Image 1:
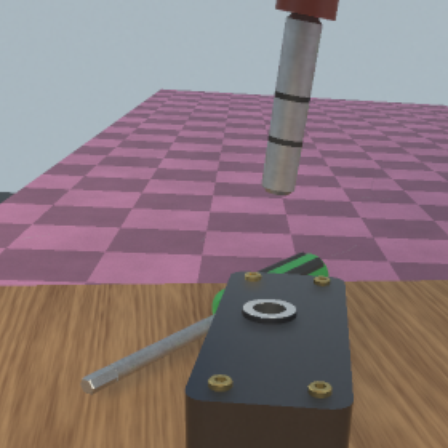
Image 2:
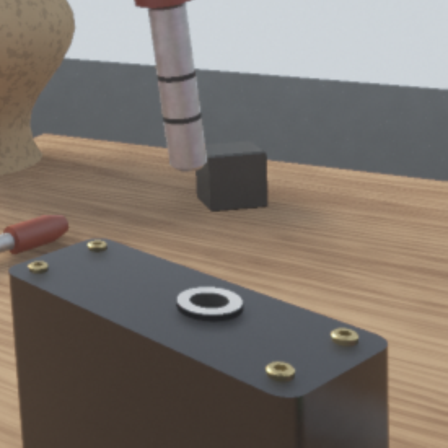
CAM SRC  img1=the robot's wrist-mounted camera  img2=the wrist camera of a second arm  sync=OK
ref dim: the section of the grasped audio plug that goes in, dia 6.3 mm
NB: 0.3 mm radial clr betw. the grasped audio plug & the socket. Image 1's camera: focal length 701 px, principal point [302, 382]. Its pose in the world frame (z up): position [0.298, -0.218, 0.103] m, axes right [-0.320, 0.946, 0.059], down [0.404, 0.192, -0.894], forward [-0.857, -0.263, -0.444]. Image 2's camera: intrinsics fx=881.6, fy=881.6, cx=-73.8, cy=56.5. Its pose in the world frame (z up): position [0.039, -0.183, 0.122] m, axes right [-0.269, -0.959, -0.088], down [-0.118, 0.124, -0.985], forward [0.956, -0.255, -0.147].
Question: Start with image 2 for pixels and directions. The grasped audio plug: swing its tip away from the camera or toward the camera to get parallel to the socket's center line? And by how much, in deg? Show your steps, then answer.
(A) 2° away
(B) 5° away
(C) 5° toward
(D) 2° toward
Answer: Tip at [189, 167]
20 mm back along its center line: [173, 57]
If it were straight, that would be at [183, 54]
The difference has a component of 1.6 px toward the camera
At about 0.96 px/mm, that's 1.6 / 0.96 = 1.7 mm
Its tail end leans asin(1.7 / 20) = 5° that way, so its tip points away from the camera
Answer: C

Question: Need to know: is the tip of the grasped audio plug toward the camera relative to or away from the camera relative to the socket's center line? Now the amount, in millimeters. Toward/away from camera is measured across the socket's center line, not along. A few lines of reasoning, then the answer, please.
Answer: Image 2: tip at [189, 167], socket at [209, 300]
Image 1: tip at [277, 192], socket at [269, 308]
Let g be the gap along the axis, d the offset away from image 2's camera, and s the offset to the right in image 2
s ≈ -2.4 mm
In image 2 it looks 22.5 mm out along the axis: 0.91 g + 0.41 d = 22.5
In image 1 it looks 0.6 mm across the axis (right is positive): -0.79 d - 0.61 s = 0.6
Solving: g = 24.2 mm, d = 1.1 mm
Answer: 1.1 mm away

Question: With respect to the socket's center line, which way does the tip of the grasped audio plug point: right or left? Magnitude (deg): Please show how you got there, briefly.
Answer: Tip at [189, 167]
20 mm back along its center line: [173, 57]
If it were straight, that would be at [183, 54]
The difference has a component of 10.0 px left
At about 6.06 px/mm, that's 10.0 / 6.06 = 1.7 mm
Its tail end leans asin(1.7 / 20) = 5° that way, so its tip points right
Answer: 5° right
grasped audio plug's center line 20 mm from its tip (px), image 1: [295, 78]
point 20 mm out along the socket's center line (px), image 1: [273, 211]
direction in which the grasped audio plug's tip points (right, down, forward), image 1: [-0.17, 0.88, 0.45]
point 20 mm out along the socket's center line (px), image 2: [204, 192]
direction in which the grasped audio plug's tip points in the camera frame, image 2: [0.19, 0.96, 0.20]
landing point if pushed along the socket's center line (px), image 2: [195, 297]
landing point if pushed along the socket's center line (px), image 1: [272, 313]
